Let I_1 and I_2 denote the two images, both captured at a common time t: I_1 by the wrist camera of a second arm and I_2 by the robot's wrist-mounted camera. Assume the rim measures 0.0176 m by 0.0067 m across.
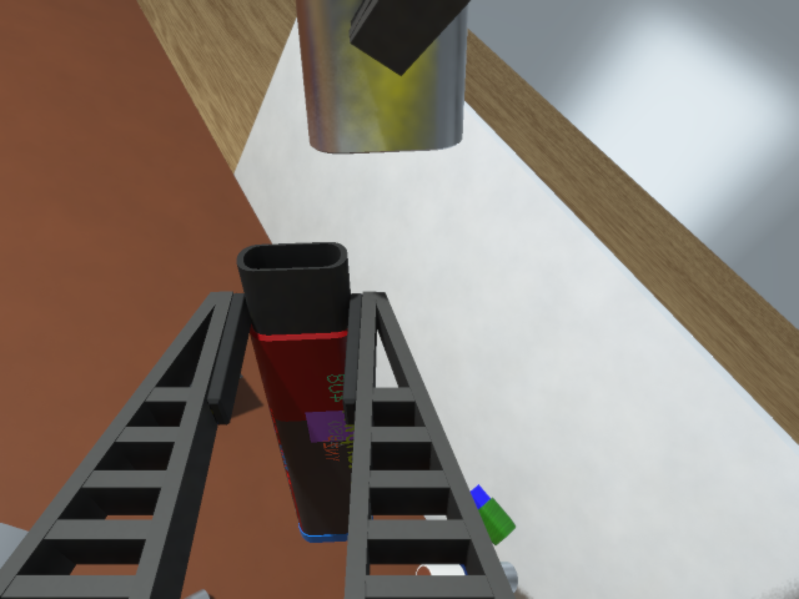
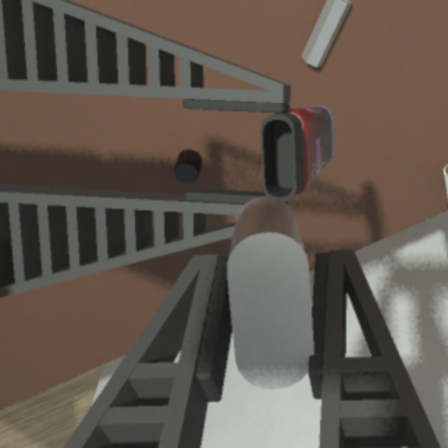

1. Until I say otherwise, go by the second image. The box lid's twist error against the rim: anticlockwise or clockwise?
The twist error is anticlockwise.

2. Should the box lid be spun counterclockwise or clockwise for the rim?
Clockwise
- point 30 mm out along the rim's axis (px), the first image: x=261, y=70

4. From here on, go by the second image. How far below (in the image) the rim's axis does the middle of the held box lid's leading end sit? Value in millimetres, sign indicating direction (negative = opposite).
15.4
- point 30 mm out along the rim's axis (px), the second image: x=249, y=175
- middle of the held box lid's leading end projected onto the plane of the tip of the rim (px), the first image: x=388, y=250
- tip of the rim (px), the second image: x=278, y=158

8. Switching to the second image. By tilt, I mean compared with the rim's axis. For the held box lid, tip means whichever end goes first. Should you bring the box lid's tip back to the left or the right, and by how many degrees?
The right, 10.2°

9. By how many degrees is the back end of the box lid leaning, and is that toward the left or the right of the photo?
10.2°, toward the right.
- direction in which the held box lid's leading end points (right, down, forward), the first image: [0.01, 0.84, 0.55]
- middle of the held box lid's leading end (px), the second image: x=268, y=256
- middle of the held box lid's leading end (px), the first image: x=386, y=140
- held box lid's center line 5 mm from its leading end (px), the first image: x=385, y=103
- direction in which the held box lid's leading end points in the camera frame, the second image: [-0.16, -0.23, 0.96]
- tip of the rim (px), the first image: x=292, y=256
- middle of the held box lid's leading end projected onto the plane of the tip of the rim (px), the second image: x=284, y=234

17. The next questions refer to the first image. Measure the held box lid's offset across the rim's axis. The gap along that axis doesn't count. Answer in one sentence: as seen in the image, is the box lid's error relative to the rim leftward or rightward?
Its error is rightward.
